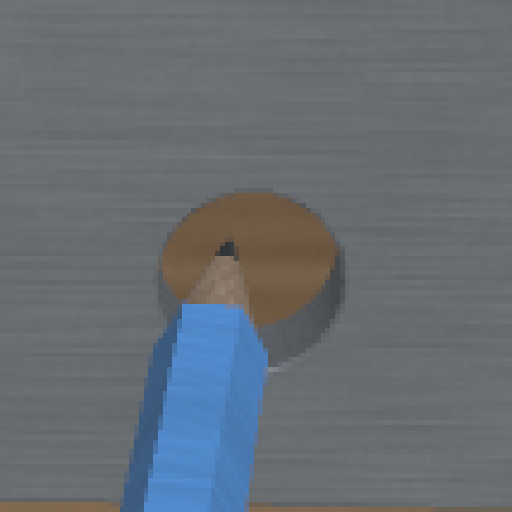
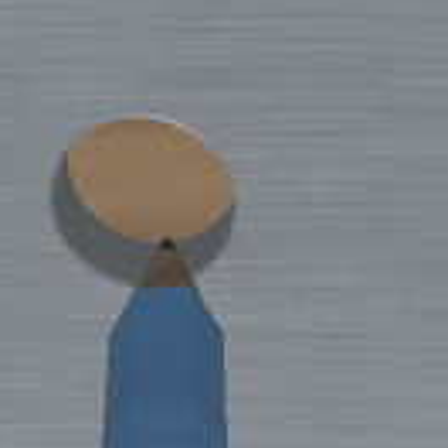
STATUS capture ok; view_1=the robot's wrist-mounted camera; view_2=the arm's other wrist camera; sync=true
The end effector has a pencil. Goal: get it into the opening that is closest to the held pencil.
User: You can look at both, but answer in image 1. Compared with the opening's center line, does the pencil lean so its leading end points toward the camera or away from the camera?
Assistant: toward
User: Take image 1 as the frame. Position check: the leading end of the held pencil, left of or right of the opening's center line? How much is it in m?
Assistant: left, 0.001 m
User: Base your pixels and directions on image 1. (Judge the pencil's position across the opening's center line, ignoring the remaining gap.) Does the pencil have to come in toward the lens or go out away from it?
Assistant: out
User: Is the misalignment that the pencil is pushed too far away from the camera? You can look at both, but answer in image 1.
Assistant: No
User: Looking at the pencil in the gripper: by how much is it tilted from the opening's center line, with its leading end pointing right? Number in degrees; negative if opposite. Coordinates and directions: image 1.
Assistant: 6
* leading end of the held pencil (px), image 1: (229, 245)
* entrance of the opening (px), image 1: (250, 284)
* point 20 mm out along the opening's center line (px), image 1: (259, 406)
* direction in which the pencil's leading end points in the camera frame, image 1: [0.11, -0.64, 0.76]
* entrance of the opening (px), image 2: (143, 203)
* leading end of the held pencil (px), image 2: (167, 242)
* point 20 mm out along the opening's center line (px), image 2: (109, 326)
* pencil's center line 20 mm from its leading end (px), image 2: (165, 355)
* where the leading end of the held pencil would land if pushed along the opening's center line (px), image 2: (167, 241)
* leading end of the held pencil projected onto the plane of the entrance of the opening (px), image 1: (229, 244)
